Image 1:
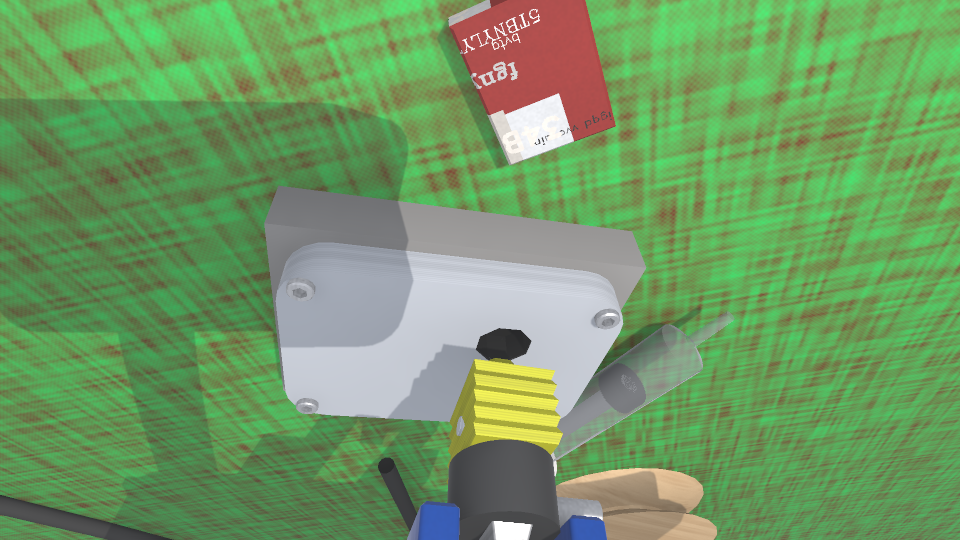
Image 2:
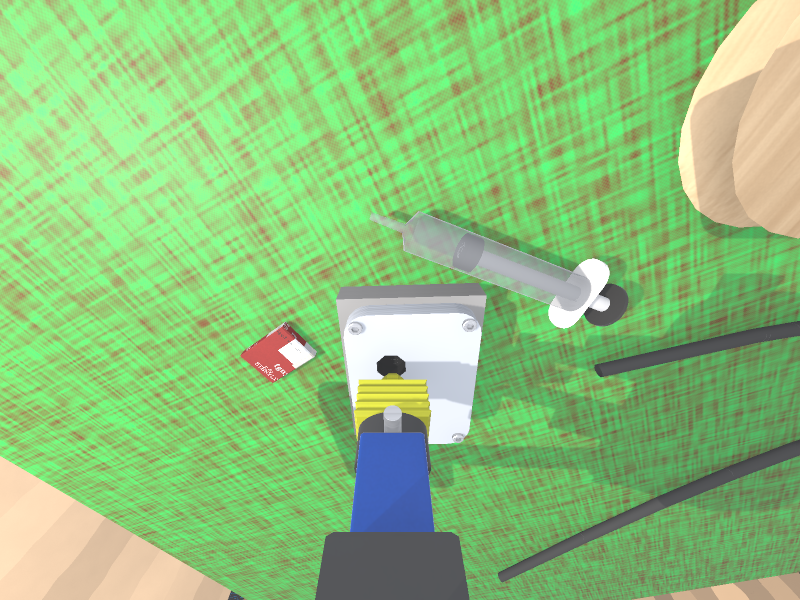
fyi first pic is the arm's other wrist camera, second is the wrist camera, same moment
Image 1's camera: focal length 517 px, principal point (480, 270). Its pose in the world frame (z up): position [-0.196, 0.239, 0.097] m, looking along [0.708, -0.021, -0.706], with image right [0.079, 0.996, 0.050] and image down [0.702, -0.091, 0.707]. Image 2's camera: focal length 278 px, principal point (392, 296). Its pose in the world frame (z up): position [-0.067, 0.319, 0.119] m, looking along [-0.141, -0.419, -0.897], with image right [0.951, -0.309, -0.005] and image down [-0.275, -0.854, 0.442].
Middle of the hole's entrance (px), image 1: (503, 345)
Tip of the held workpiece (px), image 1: (498, 369)
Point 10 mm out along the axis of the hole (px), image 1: (507, 380)
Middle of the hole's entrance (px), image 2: (391, 367)
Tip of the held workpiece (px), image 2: (392, 380)
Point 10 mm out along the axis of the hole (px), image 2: (391, 383)
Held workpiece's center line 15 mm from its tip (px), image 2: (392, 410)
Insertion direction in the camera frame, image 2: [0.01, -0.44, 0.90]
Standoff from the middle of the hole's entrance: 6.7 mm
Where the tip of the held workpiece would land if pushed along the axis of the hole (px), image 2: (392, 370)
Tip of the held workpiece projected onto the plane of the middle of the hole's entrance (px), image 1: (495, 346)
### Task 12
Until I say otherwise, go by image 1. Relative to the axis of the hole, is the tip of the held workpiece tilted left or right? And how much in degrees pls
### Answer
3° right
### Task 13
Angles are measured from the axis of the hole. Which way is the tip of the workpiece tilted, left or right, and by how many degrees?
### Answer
Right, 3 degrees
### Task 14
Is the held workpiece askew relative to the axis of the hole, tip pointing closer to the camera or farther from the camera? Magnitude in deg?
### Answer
1° farther
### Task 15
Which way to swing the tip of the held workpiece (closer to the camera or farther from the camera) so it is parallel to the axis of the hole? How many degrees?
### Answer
1° closer
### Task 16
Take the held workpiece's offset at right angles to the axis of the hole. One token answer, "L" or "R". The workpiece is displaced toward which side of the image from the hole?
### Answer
L
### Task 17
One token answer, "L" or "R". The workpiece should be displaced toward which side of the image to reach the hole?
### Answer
R
